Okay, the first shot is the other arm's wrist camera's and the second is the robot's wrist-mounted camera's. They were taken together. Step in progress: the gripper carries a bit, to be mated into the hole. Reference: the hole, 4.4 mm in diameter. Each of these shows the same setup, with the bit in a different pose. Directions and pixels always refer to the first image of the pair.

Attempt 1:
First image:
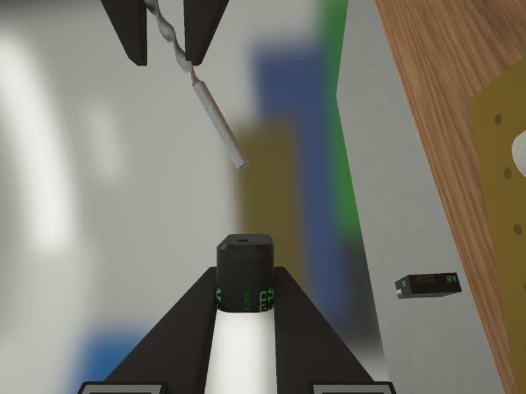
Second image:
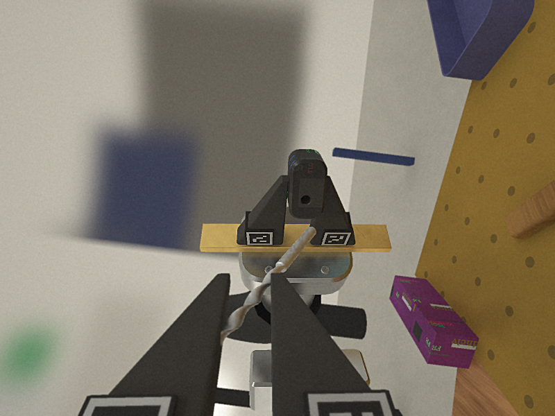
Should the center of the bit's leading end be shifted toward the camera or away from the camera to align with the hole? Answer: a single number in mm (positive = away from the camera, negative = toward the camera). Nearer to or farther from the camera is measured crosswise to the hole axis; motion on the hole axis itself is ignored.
3.4
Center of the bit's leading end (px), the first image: [243, 166]
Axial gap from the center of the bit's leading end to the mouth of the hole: 22.2 mm

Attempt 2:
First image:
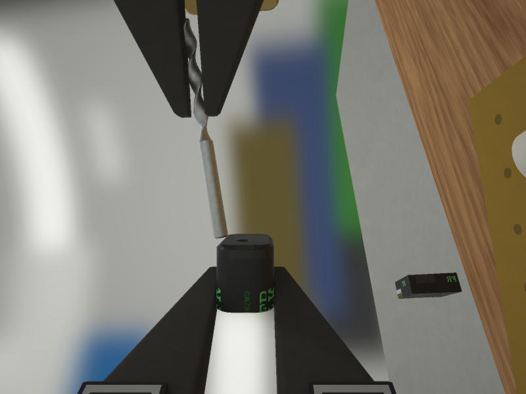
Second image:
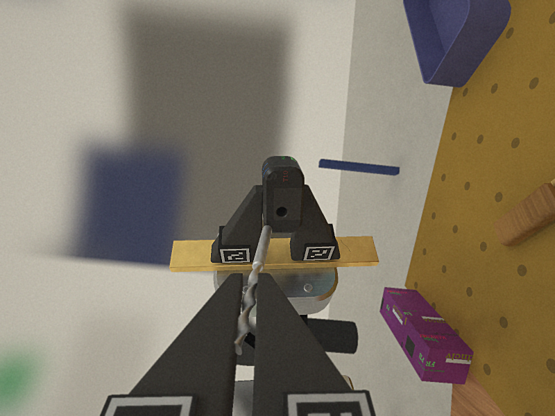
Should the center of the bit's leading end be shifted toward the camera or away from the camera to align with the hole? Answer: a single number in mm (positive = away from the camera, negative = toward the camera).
6.1
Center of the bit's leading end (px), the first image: [221, 237]
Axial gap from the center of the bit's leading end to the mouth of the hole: 1.8 mm
